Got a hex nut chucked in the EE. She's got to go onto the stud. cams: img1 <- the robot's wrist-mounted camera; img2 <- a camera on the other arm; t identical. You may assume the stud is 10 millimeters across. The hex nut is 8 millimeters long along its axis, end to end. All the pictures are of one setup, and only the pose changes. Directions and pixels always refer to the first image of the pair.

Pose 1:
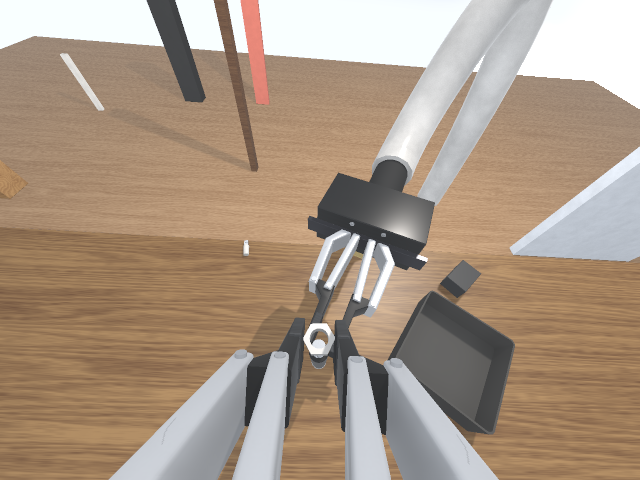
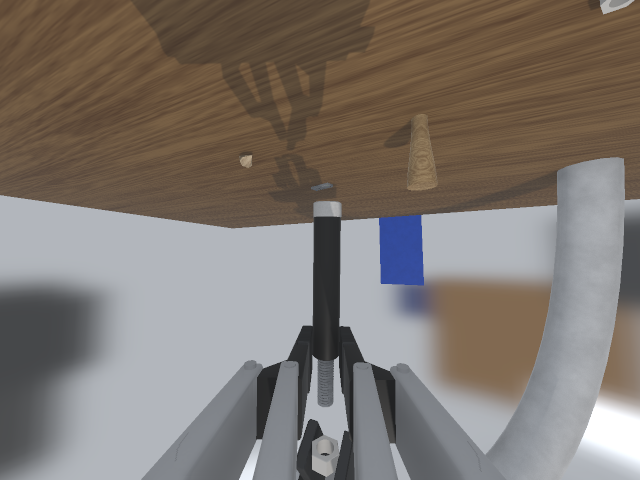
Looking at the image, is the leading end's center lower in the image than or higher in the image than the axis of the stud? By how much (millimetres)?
Lower, 0.1 mm

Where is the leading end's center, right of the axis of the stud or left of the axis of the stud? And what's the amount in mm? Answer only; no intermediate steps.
Right, 0.2 mm

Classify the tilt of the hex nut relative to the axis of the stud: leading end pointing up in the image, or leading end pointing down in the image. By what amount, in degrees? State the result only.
0°

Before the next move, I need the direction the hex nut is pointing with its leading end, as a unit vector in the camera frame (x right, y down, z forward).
[0.00, 0.53, 0.85]

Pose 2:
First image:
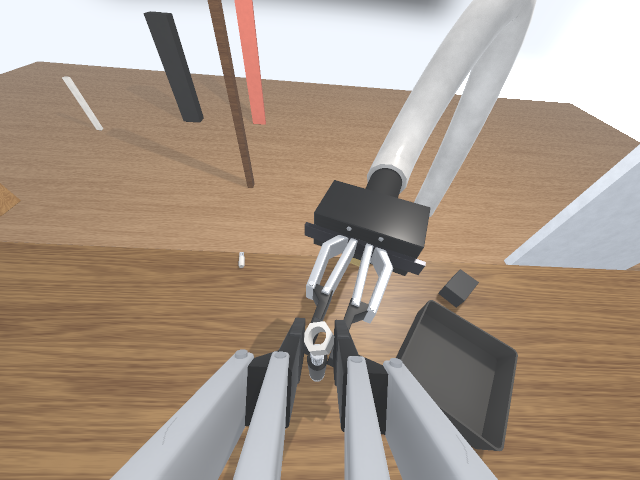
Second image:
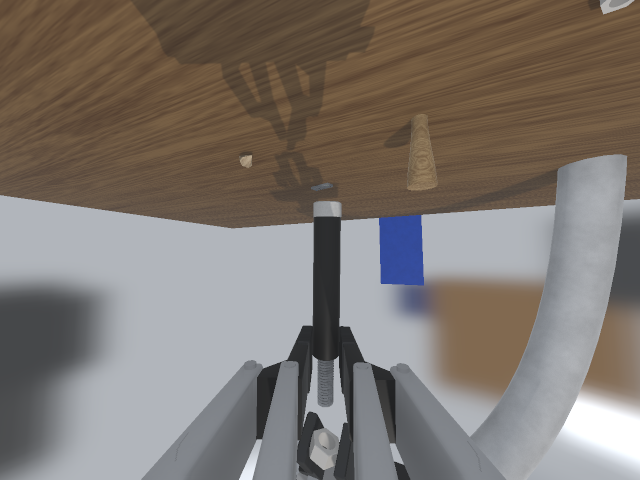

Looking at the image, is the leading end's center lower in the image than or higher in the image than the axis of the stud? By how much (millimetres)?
Higher, 1.9 mm

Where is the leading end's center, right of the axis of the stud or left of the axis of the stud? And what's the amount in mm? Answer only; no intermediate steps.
Right, 2.2 mm

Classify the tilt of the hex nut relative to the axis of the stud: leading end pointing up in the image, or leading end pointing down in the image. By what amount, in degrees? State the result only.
Down, 7°

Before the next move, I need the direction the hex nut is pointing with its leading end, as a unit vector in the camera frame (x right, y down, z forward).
[0.29, 0.65, 0.70]
